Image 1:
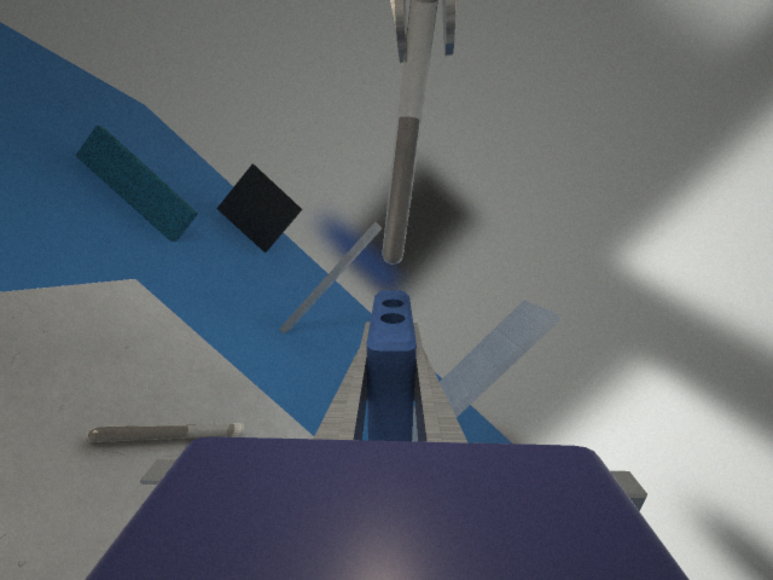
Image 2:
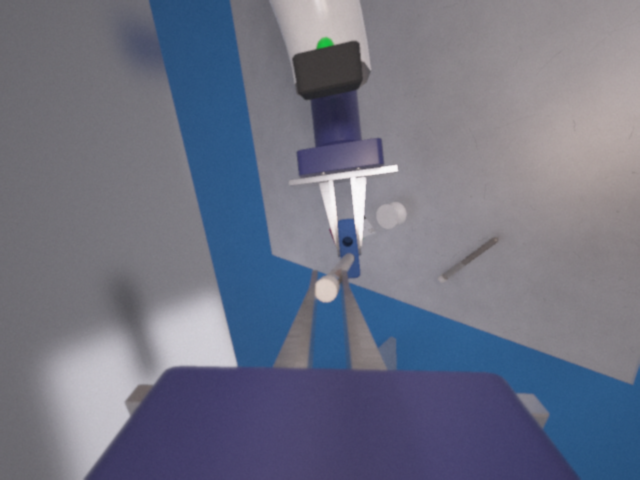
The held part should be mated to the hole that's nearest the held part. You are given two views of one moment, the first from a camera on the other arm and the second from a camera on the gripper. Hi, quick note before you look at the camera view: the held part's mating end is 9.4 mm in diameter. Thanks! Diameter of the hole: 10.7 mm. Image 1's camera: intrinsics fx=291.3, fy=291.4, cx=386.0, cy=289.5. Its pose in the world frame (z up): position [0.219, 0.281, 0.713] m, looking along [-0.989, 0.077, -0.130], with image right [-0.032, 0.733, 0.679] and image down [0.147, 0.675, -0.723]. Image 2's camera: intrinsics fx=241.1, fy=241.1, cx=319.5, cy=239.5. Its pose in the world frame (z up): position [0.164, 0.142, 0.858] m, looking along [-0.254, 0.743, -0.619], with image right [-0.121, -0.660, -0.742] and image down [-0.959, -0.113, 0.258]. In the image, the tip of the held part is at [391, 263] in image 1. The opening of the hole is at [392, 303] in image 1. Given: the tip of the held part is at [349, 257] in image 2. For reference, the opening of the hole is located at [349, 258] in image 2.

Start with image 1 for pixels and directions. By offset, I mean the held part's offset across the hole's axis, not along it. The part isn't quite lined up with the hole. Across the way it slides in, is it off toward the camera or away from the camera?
toward

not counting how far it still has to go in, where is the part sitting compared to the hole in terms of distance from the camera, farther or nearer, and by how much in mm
nearer, 4 mm

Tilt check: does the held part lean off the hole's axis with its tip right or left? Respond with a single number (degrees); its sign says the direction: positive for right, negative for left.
-6

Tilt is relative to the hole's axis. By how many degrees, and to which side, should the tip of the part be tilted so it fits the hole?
6° to the right

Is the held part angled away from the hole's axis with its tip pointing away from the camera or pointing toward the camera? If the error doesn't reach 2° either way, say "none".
none

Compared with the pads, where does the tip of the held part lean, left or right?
Left
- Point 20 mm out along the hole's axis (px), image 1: [393, 262]
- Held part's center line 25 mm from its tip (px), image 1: [398, 206]
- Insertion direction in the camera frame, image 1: [-0.01, 0.94, 0.33]
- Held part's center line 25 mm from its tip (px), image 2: [345, 262]
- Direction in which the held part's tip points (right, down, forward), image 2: [0.24, -0.09, 0.97]
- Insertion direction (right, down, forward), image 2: [0.13, -0.08, 0.99]
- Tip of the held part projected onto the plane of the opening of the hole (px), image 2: [349, 254]
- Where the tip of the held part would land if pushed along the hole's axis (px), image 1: [390, 306]
